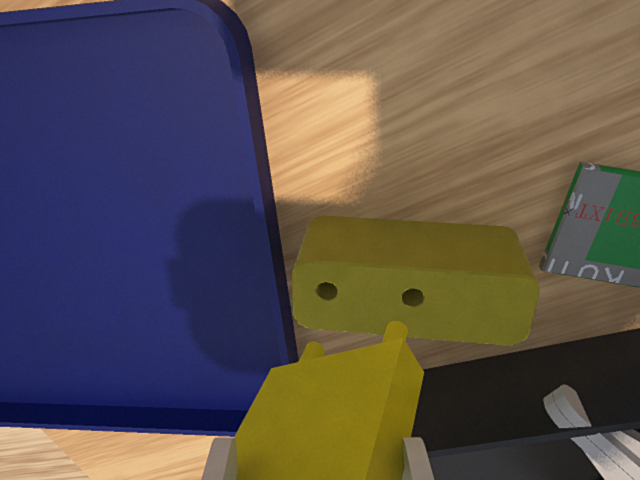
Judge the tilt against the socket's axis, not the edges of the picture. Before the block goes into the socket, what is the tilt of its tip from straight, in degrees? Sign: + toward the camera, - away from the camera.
+4°

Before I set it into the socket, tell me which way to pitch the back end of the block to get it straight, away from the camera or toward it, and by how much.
Toward the camera by 4°

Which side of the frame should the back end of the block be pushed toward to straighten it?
Right

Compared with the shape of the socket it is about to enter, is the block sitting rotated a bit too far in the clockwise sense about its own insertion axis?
No

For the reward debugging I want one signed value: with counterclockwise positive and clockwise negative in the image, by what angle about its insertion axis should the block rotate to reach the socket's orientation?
-31°

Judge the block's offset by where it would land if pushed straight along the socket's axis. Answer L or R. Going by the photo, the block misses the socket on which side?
L

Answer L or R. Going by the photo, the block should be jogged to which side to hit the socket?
R
